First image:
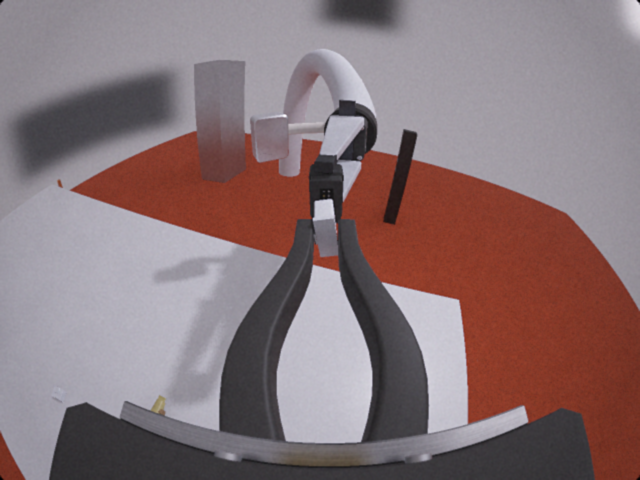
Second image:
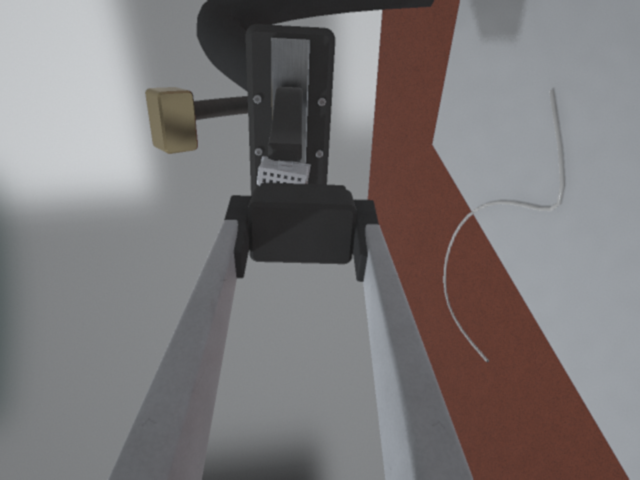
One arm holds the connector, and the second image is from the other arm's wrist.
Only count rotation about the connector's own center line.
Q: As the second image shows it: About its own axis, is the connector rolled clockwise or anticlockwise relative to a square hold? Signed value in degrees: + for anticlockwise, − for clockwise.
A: -7.4
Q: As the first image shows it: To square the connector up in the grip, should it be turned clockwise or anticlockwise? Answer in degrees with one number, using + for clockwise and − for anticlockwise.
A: 7.4
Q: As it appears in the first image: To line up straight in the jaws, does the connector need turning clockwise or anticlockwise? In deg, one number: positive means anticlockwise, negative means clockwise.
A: -7.4
